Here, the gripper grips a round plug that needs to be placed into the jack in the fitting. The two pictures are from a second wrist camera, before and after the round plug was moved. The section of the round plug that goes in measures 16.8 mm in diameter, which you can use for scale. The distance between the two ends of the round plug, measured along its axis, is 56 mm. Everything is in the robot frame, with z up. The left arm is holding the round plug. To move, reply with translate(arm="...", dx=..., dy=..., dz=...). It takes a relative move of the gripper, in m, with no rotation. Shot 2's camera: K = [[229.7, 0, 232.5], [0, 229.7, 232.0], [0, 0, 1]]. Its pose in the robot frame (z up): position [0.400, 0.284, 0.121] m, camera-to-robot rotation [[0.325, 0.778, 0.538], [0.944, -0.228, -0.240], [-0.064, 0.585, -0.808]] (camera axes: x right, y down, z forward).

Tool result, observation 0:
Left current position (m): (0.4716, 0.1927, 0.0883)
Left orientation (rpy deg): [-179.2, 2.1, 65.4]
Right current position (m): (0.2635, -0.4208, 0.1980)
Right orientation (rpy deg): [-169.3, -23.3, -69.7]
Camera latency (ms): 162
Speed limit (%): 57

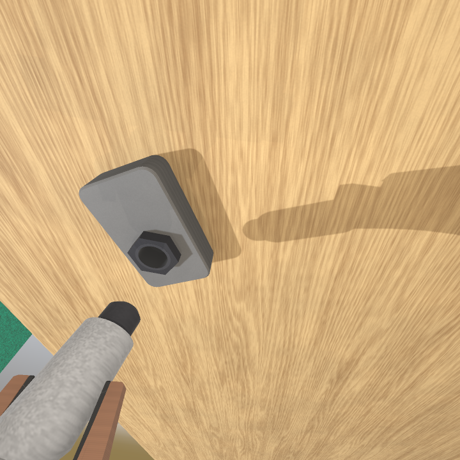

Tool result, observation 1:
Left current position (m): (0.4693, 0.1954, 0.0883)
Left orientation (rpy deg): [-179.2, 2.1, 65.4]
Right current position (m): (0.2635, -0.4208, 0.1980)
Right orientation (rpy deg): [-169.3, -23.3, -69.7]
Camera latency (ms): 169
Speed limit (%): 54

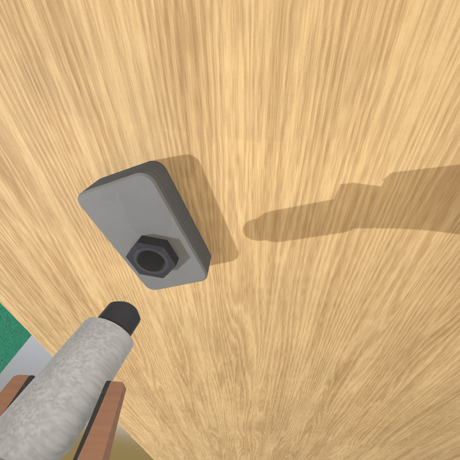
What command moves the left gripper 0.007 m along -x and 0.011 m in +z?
translate(arm="left", dx=-0.0070, dy=0.0000, dz=0.0110)
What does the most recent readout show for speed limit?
54%
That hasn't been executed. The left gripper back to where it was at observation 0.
translate(arm="left", dx=0.0023, dy=-0.0027, dz=0.0000)
